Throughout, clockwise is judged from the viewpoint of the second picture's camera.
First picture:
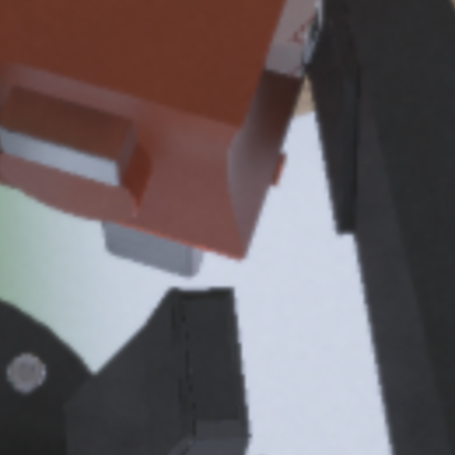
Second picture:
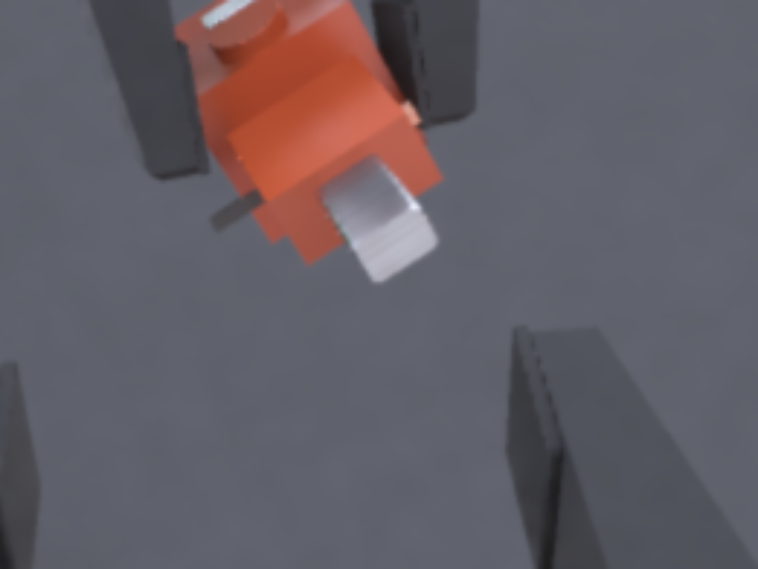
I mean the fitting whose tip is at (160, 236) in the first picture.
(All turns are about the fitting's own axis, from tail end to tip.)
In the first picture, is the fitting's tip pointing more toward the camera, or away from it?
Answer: Away
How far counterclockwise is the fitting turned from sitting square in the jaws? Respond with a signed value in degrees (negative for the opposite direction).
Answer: 23
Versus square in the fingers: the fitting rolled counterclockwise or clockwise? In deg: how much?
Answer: 23° counterclockwise
